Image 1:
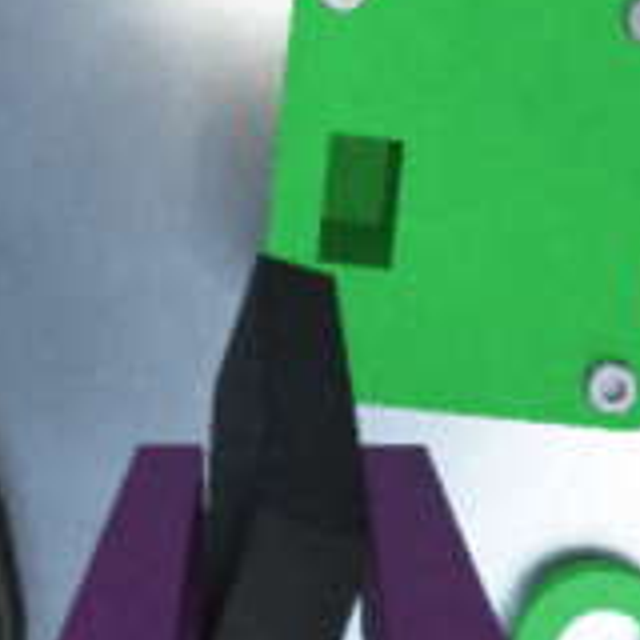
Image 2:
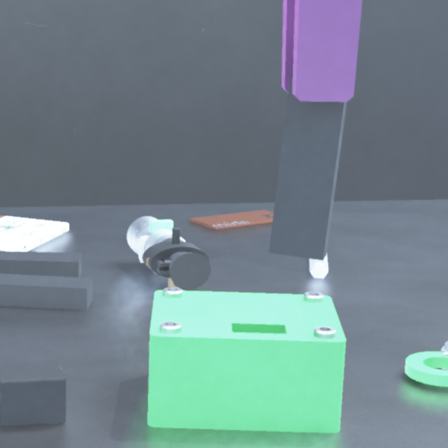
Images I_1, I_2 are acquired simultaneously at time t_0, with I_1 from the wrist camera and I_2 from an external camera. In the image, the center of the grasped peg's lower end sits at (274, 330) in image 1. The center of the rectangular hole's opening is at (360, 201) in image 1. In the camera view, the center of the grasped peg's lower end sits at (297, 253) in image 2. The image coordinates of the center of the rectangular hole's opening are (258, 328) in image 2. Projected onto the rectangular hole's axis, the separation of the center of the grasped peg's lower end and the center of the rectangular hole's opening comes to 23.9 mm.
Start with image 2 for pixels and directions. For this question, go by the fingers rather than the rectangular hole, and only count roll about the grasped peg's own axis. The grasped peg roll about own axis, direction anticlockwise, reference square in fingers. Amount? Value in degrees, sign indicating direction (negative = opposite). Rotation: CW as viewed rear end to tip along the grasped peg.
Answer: -18.2

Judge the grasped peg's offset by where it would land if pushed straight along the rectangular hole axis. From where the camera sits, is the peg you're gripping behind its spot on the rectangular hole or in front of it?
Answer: In front

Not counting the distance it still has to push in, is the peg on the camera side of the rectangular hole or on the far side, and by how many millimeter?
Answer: On the camera side, 8 mm.

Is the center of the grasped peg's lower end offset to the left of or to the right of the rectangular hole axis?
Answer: Right

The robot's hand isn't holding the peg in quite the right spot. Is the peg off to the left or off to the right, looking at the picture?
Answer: It's off to the right.

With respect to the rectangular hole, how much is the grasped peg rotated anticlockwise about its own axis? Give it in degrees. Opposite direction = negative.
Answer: -12.1

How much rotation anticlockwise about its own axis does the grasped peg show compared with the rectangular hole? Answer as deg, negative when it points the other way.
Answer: -12.1

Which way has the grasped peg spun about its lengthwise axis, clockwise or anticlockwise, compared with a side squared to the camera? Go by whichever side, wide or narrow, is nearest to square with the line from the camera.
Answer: Clockwise

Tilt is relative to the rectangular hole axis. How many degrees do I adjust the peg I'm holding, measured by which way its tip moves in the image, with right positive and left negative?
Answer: 4.0°

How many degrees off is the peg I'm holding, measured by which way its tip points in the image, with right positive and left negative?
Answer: -4.0°

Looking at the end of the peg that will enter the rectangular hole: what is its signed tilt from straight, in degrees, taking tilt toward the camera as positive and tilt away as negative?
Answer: 2.3°

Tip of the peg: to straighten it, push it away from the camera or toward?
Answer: Away

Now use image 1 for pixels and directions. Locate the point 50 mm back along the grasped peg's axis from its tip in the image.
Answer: (282, 607)

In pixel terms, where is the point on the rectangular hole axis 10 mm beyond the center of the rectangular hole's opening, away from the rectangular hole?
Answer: (364, 220)

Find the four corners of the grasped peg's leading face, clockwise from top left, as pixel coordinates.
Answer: (258, 251), (335, 275), (290, 409), (213, 385)

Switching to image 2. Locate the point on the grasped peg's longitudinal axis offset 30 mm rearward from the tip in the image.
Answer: (312, 141)

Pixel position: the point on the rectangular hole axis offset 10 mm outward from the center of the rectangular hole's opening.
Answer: (260, 293)

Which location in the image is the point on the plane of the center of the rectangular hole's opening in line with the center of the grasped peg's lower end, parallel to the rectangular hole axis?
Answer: (293, 339)

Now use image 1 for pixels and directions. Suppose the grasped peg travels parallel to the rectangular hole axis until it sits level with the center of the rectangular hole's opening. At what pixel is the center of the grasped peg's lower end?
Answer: (277, 269)

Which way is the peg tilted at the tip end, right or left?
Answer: Left
